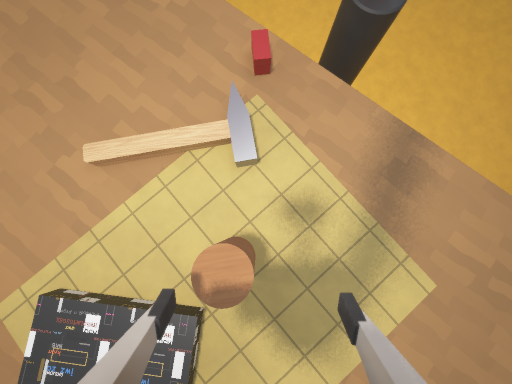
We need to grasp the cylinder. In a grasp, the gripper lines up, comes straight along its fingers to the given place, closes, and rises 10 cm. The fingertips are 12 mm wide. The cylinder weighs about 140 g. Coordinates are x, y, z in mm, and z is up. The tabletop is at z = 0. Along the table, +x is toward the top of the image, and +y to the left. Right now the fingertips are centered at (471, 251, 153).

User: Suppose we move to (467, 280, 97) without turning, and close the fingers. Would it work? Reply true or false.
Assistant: true
